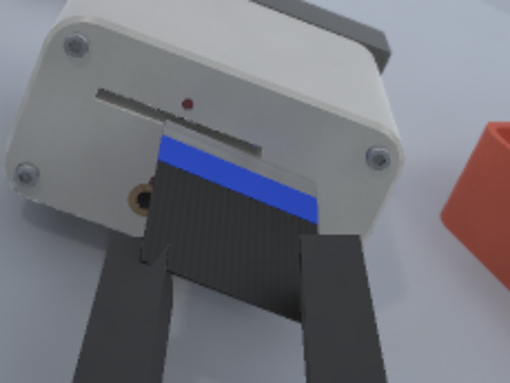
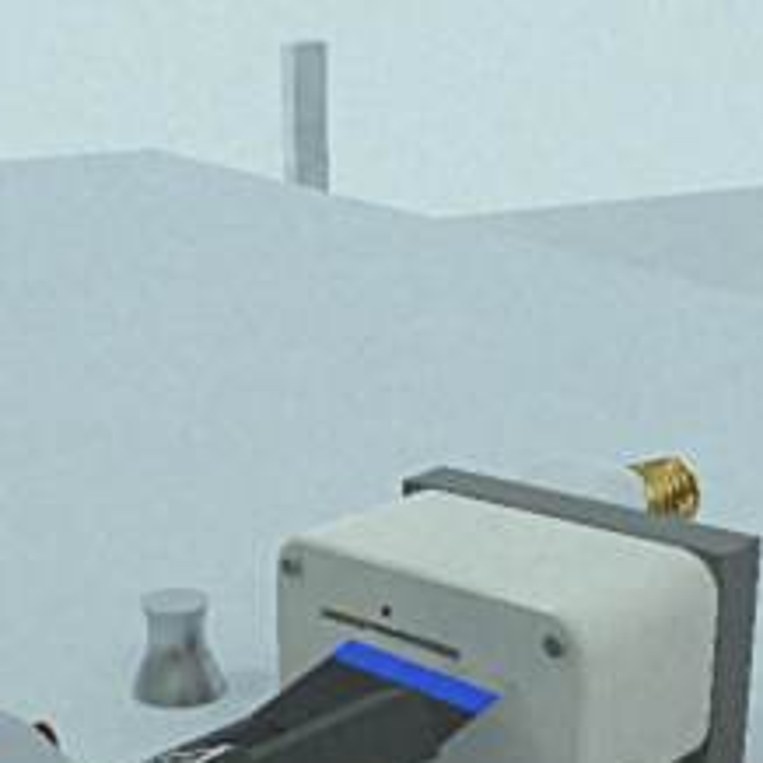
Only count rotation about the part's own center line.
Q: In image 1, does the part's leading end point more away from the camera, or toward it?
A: Away
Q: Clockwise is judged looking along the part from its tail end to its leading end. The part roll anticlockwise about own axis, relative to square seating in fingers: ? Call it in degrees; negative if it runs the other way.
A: -28
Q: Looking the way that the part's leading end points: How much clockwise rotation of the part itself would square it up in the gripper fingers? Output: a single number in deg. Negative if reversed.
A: -28
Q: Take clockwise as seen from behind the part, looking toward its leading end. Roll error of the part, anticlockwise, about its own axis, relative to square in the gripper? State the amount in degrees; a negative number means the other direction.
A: -28
